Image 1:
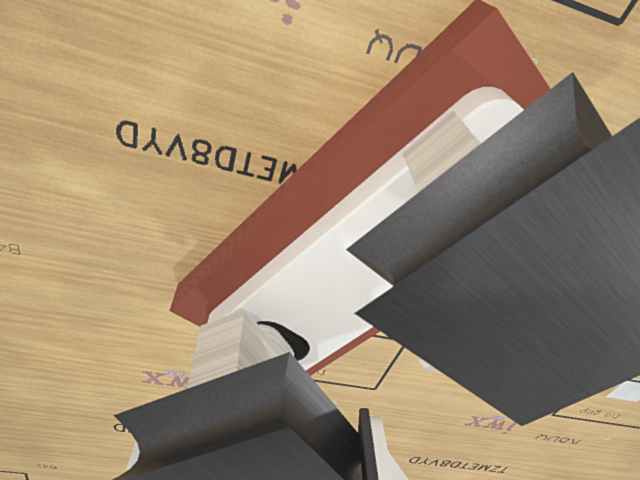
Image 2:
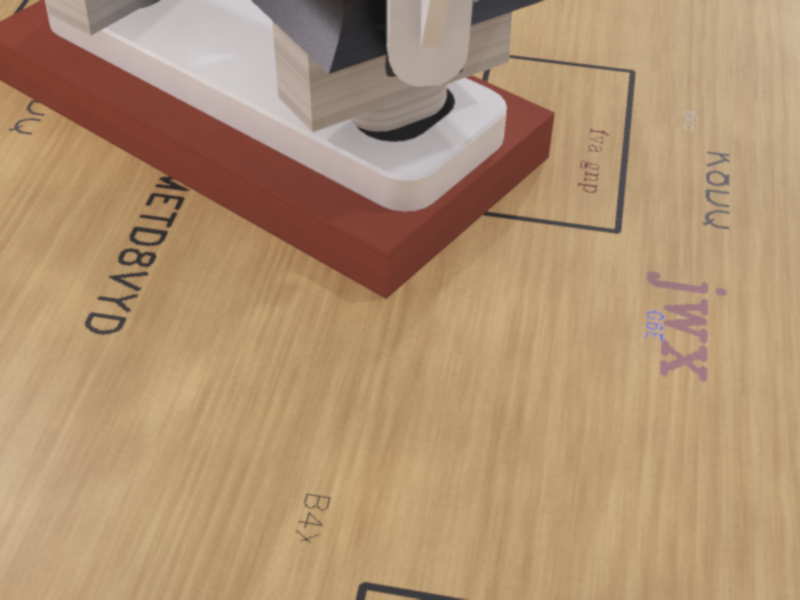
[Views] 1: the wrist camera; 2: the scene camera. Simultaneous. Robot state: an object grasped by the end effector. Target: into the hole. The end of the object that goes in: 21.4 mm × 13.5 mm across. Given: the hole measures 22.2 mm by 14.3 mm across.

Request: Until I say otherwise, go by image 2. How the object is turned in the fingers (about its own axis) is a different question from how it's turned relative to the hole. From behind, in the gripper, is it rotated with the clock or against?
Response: against
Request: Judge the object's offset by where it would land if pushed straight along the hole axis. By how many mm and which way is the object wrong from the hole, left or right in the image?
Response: 1.8 mm left
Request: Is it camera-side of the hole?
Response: Yes.
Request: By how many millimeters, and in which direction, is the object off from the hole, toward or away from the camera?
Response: 2.9 mm toward the camera
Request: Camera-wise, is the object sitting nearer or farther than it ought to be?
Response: nearer
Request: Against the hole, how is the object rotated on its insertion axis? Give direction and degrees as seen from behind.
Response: Clockwise 20°
